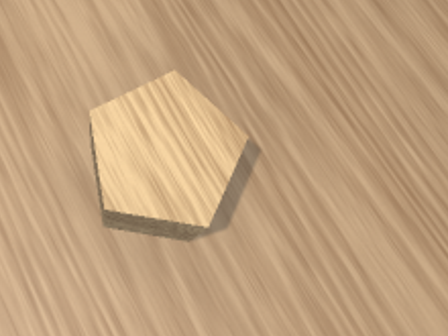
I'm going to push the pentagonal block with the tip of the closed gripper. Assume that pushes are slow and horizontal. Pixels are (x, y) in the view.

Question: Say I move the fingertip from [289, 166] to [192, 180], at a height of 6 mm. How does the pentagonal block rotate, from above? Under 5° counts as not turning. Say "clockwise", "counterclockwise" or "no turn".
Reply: no turn
